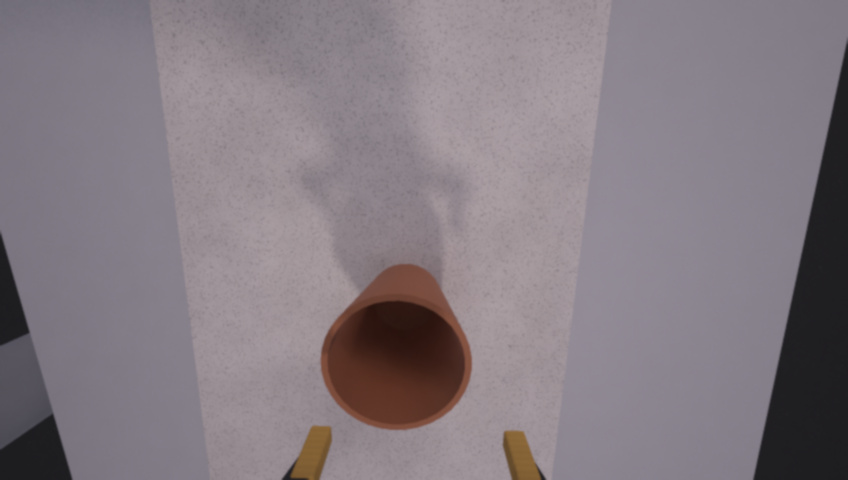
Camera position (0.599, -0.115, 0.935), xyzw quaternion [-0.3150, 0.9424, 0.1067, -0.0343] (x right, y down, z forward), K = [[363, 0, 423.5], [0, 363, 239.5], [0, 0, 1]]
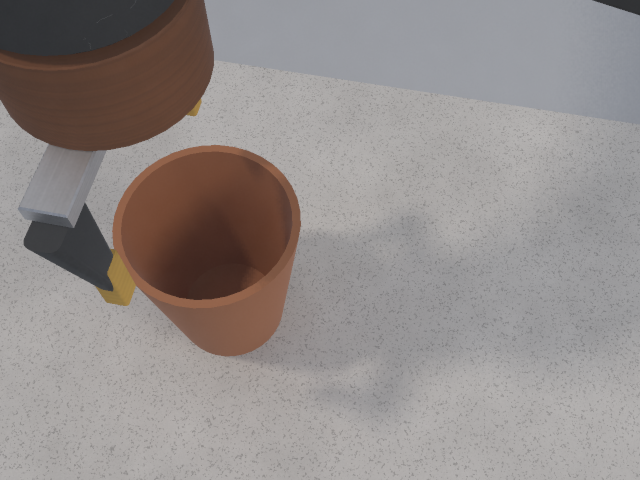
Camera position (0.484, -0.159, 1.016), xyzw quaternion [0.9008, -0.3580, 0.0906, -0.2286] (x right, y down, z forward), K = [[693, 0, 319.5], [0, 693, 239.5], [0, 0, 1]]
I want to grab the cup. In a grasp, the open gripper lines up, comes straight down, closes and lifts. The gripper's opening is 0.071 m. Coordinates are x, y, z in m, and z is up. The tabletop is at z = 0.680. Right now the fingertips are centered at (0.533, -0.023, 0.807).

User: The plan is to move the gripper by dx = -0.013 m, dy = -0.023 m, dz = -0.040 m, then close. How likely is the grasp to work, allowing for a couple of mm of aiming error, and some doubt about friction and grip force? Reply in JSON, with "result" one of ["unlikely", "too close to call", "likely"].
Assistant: {"result": "too close to call"}

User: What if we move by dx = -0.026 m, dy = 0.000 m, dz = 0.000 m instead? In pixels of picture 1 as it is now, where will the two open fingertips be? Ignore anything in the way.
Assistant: (383, 465) and (550, 469)

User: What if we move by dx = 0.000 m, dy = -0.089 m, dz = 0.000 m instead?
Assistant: (466, 269) and (657, 274)

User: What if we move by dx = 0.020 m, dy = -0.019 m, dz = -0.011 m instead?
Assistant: (324, 360) and (490, 364)

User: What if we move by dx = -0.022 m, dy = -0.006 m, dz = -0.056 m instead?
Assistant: (394, 374) and (519, 377)

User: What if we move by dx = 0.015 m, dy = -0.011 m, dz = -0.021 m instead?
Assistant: (330, 366) and (483, 370)

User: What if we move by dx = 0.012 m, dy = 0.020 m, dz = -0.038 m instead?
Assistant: (309, 393) and (445, 396)
